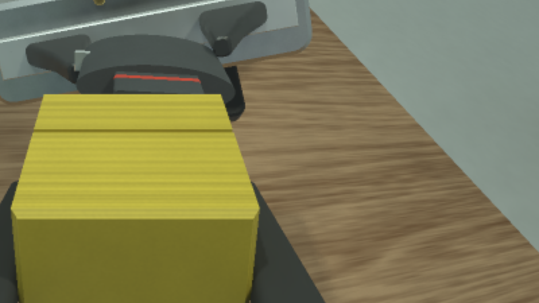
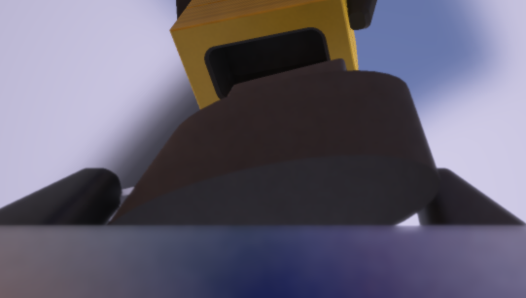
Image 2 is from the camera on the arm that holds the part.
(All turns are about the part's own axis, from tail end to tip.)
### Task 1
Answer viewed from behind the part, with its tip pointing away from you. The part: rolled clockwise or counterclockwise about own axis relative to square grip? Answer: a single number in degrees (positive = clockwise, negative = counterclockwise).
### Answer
-14
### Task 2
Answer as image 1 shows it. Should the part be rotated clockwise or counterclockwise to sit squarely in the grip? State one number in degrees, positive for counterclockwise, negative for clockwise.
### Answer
14
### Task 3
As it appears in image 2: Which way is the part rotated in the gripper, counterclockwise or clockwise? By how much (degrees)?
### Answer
Counterclockwise, 14 degrees
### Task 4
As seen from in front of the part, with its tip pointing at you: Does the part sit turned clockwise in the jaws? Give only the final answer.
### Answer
Yes
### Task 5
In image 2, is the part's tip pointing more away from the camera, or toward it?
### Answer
Away
